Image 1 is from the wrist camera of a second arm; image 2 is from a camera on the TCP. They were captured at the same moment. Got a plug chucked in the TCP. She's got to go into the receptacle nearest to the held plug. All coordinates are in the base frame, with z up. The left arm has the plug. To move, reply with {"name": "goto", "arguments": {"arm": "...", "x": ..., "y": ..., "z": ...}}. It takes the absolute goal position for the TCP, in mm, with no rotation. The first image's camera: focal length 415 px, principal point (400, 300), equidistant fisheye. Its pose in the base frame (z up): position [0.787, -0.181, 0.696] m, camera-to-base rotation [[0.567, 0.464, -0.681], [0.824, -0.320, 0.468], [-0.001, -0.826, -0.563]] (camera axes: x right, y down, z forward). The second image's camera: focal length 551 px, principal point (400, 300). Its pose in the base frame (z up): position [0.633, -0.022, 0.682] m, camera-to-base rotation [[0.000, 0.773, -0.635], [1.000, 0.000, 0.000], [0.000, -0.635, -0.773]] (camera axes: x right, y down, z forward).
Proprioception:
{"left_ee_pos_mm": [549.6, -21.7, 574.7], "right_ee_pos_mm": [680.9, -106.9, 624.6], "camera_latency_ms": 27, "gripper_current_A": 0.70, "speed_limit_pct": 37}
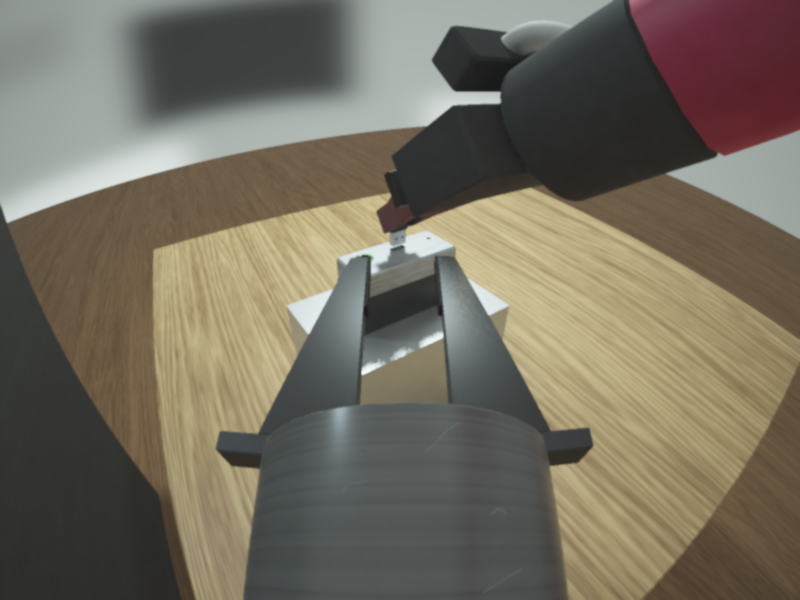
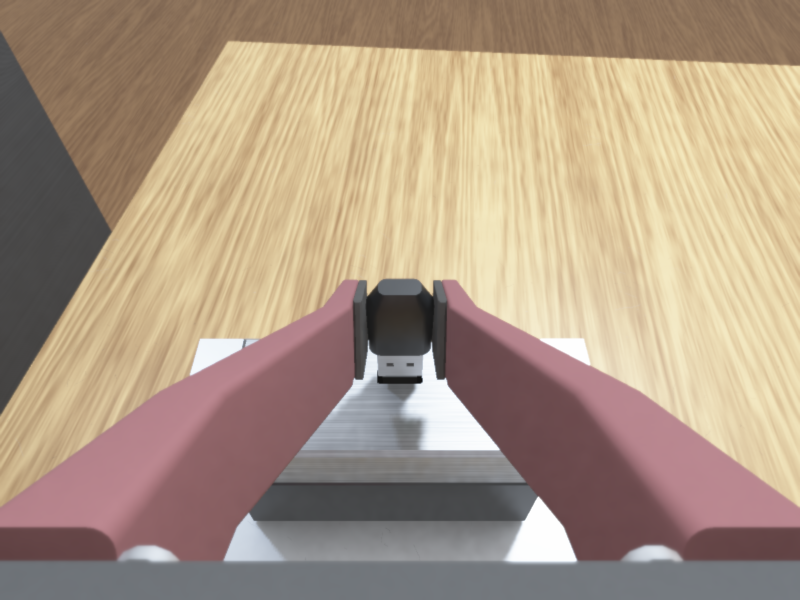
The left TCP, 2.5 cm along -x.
{"name": "goto", "arguments": {"arm": "left", "x": 524.6, "y": -21.7, "z": 574.7}}
